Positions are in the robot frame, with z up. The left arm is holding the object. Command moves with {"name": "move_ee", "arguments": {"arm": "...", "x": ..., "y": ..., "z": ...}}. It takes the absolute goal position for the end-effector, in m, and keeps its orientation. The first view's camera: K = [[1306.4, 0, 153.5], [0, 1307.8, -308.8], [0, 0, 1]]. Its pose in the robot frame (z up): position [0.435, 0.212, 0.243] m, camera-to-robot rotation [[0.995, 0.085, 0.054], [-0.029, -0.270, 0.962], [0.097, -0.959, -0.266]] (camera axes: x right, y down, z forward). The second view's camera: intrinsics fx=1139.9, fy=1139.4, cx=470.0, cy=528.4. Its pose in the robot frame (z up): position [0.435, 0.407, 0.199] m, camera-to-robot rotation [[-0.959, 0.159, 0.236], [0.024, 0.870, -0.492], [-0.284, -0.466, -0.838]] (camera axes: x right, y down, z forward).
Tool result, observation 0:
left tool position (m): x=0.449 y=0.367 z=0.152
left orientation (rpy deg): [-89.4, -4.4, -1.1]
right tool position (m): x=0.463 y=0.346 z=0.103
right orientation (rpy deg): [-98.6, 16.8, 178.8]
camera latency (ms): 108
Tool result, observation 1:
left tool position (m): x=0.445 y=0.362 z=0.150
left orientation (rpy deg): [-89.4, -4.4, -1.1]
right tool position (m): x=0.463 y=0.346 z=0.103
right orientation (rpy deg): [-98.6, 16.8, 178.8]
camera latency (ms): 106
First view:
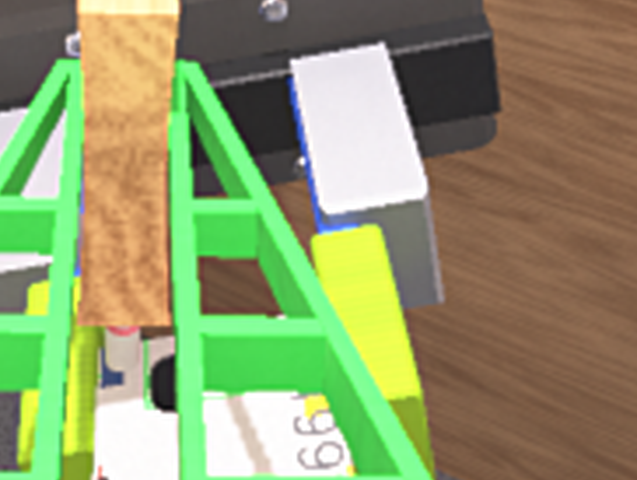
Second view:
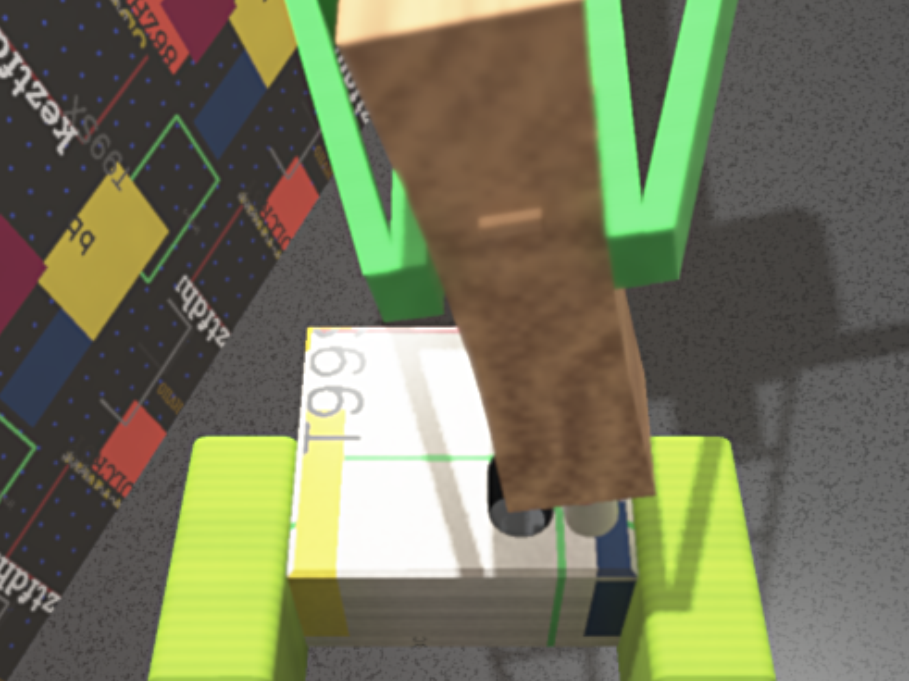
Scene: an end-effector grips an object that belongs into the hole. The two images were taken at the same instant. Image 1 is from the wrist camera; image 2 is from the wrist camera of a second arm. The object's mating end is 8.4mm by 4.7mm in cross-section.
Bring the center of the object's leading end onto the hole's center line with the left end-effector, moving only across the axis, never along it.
{"name": "move_ee", "arguments": {"arm": "left", "x": 0.451, "y": 0.359, "z": 0.152}}
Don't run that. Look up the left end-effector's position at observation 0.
x=0.449 y=0.367 z=0.152
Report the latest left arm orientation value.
[-89.4, -4.4, -1.1]
